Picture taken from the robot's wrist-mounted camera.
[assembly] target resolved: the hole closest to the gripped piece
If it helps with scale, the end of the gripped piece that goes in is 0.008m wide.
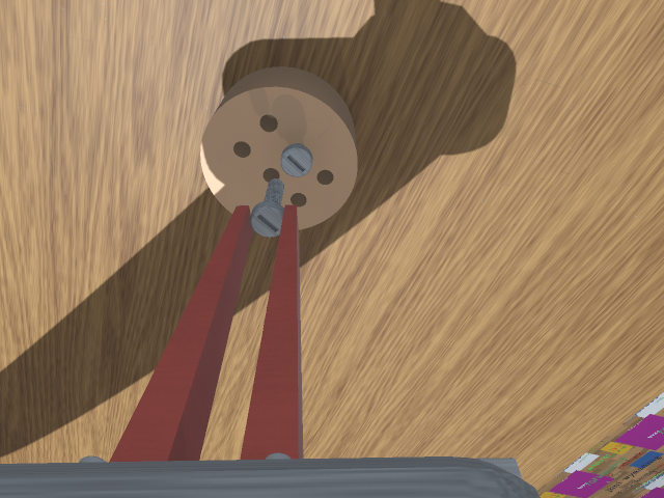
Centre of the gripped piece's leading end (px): x=276, y=185
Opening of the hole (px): x=271, y=175
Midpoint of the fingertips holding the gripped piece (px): x=268, y=217
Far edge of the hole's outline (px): x=269, y=182
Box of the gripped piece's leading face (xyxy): [268, 178, 284, 192]
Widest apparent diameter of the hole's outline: 17 px
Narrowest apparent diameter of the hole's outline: 15 px
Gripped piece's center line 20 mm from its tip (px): x=271, y=207
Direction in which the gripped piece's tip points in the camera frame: [0.00, -0.59, 0.81]
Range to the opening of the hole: 23.6 cm
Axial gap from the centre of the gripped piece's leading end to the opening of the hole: 19.4 mm
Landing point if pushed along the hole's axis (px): x=280, y=167
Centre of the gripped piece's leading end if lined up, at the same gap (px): x=266, y=194
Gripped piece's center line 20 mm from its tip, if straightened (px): x=271, y=207

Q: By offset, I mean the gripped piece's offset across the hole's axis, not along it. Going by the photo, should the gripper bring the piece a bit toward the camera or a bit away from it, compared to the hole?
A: A bit away from the camera, 5.7 mm.

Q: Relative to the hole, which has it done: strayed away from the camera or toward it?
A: toward
